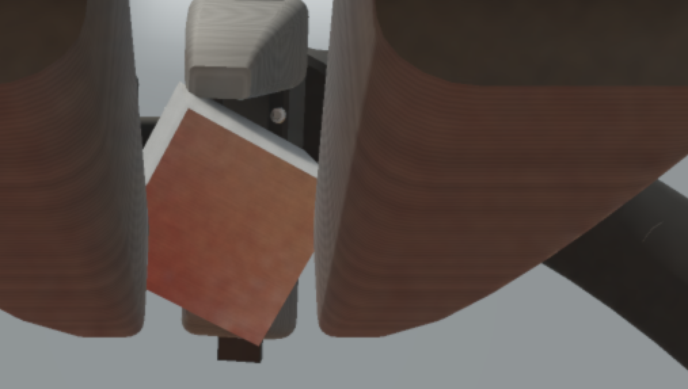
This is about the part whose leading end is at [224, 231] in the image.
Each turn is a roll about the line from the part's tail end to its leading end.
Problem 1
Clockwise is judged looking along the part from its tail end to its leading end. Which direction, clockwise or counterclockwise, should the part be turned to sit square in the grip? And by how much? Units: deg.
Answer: 28 deg clockwise
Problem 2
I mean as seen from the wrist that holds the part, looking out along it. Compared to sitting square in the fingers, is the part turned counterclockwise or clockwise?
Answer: counterclockwise
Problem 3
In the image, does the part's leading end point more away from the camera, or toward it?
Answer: toward
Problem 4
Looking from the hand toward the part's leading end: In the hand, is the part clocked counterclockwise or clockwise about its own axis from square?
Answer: counterclockwise
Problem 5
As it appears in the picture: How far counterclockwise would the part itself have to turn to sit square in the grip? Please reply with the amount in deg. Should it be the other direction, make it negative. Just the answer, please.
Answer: +28
